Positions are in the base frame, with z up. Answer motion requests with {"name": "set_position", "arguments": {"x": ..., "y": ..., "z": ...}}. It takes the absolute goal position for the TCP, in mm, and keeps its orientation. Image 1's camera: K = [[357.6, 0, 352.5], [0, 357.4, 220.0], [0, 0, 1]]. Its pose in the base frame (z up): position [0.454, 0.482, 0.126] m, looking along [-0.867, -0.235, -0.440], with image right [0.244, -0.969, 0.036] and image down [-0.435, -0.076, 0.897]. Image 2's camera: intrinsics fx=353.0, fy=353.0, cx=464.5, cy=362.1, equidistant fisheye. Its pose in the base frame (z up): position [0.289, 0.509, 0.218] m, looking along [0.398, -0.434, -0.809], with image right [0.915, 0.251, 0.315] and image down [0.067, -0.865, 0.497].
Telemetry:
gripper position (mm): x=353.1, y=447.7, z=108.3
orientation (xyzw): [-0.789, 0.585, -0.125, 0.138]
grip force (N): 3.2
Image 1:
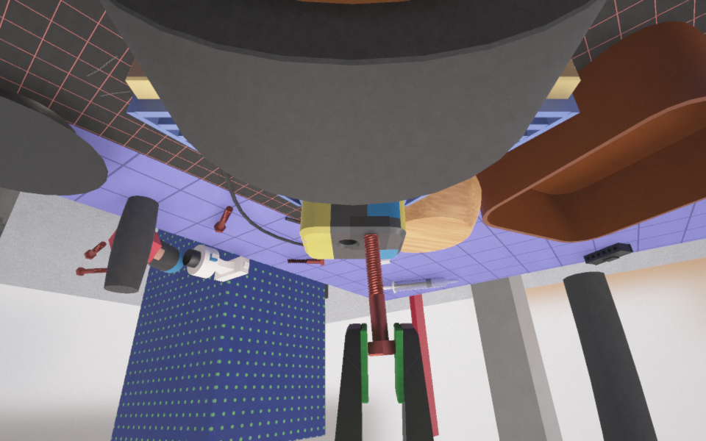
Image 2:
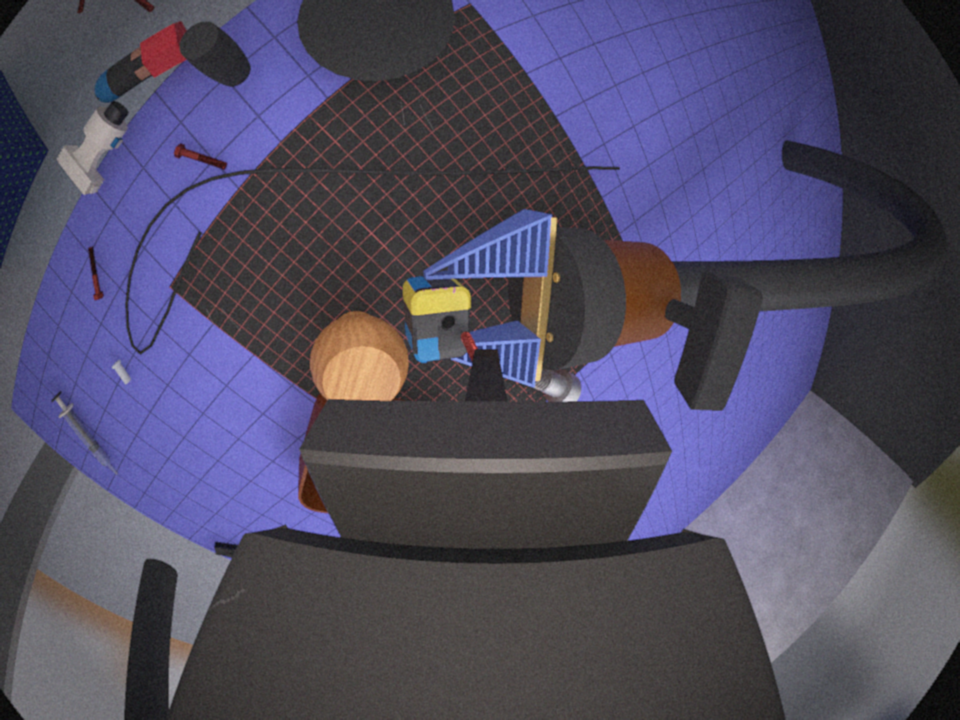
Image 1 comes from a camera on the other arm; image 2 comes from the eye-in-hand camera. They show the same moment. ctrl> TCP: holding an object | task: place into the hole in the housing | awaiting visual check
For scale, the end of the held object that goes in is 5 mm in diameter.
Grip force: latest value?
3.2 N
